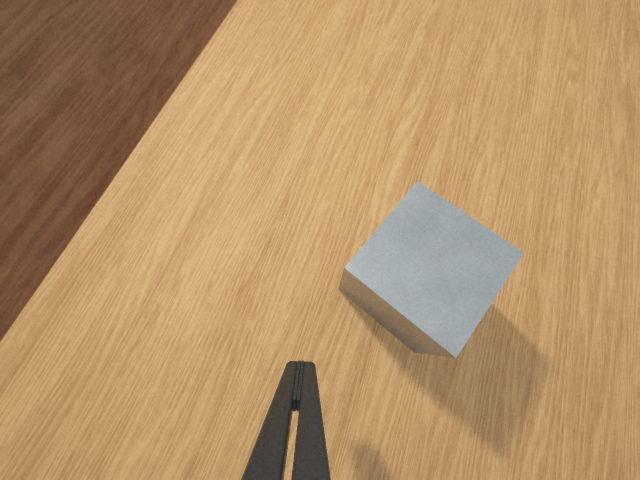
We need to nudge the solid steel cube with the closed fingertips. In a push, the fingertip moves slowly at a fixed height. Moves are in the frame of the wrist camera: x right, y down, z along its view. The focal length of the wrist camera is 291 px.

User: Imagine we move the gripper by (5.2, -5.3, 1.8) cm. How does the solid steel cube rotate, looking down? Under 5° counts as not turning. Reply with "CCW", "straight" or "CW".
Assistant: CW
